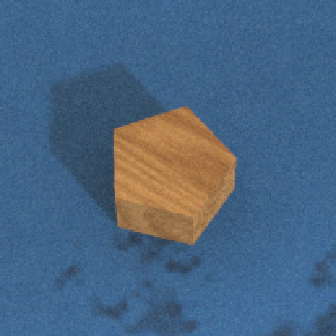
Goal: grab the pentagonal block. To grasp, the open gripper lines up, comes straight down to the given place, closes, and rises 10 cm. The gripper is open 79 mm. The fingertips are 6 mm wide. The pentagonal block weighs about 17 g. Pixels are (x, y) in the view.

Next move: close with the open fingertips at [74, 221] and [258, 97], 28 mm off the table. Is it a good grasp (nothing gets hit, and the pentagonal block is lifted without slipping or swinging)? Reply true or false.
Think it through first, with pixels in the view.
Way in: clear.
Between the pads: nothing. They close 6 mm short of it.
Answer: false
